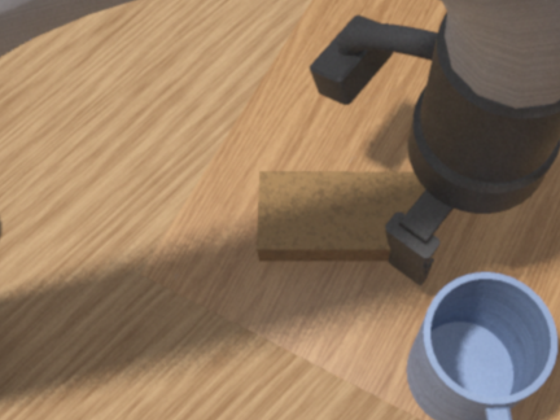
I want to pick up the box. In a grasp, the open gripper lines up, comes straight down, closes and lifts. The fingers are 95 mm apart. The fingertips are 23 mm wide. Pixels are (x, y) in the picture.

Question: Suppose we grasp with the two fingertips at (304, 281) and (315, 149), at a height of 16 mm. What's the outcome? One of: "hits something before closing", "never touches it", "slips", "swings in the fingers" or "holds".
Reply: holds
